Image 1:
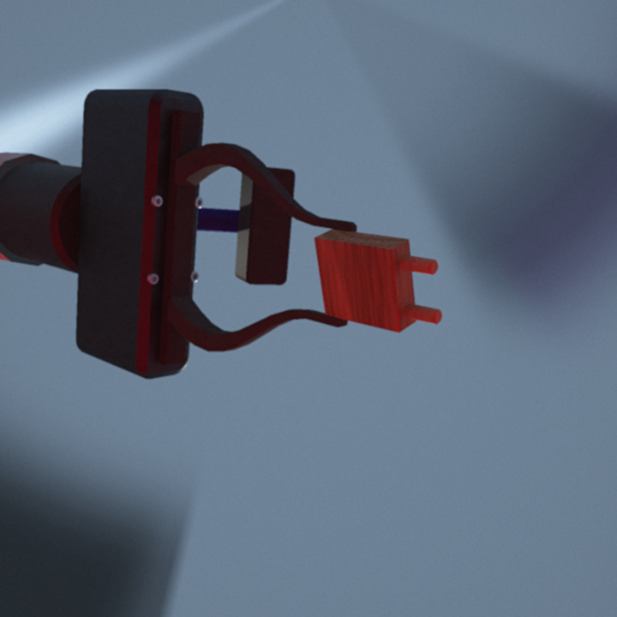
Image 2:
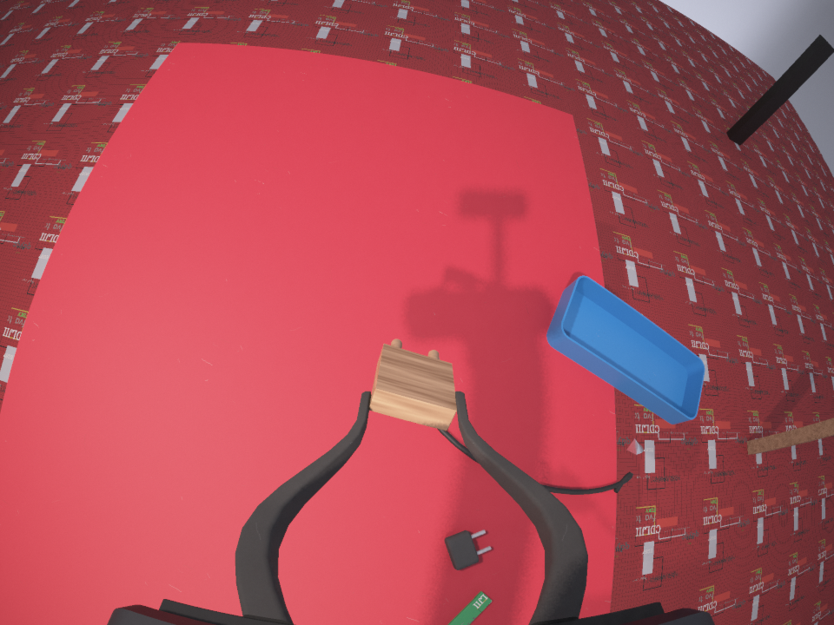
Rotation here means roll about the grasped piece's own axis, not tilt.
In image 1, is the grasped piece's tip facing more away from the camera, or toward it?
Toward

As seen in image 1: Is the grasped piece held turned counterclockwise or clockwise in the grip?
Counterclockwise

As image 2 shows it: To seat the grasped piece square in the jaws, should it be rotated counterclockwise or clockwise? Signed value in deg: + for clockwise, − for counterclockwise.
-18.1

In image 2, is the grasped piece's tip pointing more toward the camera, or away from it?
Away

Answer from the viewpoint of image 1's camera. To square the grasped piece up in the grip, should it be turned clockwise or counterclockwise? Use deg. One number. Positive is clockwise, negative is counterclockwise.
+18.1
